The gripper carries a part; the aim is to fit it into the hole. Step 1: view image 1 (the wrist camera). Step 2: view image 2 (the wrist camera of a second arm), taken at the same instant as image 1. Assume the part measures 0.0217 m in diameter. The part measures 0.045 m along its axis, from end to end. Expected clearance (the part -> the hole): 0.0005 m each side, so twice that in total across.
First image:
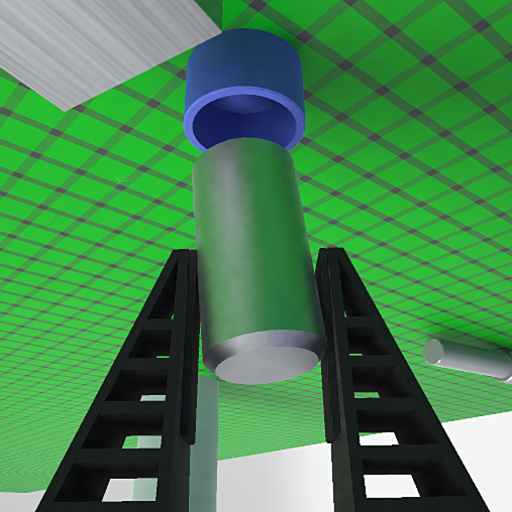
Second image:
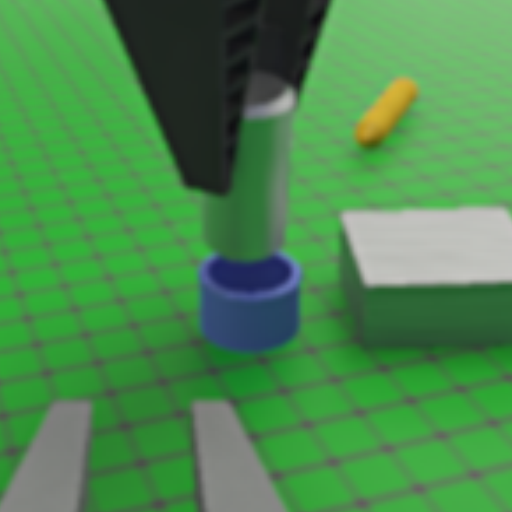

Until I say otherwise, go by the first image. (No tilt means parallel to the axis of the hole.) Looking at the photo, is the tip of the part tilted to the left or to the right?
To the left.
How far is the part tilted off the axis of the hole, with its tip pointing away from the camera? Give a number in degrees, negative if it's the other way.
+5
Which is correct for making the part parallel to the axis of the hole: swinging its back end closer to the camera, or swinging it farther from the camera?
Farther
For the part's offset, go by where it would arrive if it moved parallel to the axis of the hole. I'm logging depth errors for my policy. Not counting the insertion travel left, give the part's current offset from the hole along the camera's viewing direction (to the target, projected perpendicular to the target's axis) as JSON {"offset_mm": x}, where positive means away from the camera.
{"offset_mm": 2}
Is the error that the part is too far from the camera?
Yes
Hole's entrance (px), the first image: [244, 129]
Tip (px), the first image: [242, 165]
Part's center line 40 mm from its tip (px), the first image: [264, 341]
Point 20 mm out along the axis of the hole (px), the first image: [244, 208]
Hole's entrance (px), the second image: [249, 270]
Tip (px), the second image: [243, 241]
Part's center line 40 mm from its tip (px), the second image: [248, 105]
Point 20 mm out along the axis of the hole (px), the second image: [249, 202]
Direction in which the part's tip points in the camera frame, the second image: [0.03, 0.83, 0.55]
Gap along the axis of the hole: 8 mm
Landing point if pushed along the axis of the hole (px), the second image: [243, 268]
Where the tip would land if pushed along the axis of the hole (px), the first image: [242, 135]
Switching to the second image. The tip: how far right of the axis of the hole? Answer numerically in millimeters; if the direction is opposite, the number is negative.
-2
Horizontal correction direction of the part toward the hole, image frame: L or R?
R
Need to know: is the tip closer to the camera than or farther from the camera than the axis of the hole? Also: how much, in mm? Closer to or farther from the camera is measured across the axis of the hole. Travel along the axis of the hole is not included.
Farther, 1 mm
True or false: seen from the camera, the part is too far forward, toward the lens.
False
